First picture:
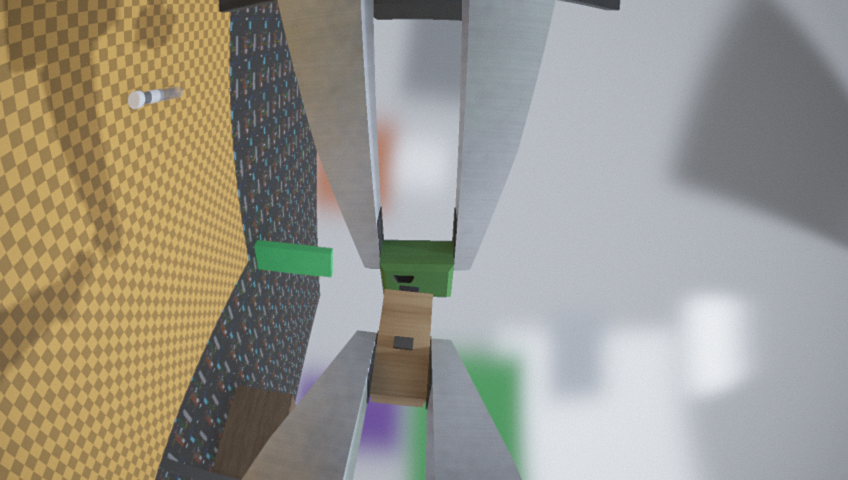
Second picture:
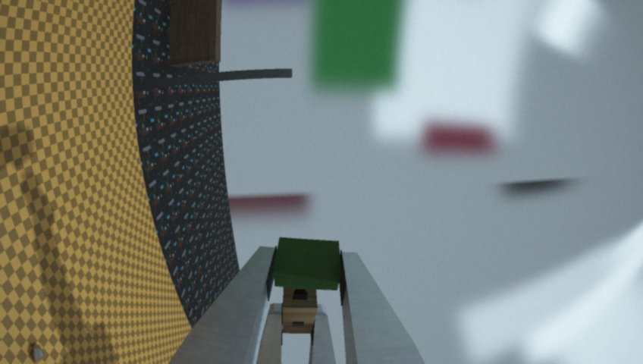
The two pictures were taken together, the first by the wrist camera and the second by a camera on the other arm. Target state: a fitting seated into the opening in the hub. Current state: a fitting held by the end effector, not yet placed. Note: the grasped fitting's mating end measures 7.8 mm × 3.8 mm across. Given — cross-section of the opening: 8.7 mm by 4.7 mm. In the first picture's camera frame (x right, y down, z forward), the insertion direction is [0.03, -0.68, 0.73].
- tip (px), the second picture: (300, 291)
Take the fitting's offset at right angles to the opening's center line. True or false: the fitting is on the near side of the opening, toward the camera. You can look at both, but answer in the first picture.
True
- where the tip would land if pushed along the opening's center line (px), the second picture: (300, 283)
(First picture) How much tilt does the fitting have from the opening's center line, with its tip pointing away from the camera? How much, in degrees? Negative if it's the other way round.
-8.2
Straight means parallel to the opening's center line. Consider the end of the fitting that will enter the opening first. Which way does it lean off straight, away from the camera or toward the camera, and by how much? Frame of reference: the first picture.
Toward the camera, 8.2°
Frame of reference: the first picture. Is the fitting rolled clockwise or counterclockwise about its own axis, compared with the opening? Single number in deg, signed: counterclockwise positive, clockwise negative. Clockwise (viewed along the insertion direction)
-5.3
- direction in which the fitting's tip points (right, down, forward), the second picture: [0.11, -0.80, -0.59]
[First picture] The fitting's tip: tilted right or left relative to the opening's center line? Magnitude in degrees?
2.0° right
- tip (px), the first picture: (409, 288)
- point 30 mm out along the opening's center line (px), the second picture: (295, 312)
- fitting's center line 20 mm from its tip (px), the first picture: (404, 335)
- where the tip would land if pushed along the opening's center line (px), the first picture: (409, 275)
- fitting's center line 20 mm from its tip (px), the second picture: (298, 308)
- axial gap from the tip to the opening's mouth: 6.6 mm
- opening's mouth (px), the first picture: (403, 279)
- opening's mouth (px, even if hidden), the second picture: (296, 279)
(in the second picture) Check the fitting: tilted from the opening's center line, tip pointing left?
no
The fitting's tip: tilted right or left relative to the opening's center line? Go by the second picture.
right
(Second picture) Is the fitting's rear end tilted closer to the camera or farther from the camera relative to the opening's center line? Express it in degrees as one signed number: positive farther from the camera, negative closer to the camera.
8.1
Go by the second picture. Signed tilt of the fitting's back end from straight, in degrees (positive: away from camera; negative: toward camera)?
+8.1°
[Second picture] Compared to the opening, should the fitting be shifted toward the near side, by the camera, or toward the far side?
Toward the far side, 2.4 mm.
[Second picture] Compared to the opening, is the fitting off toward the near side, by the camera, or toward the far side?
Toward the near side, 2.4 mm.
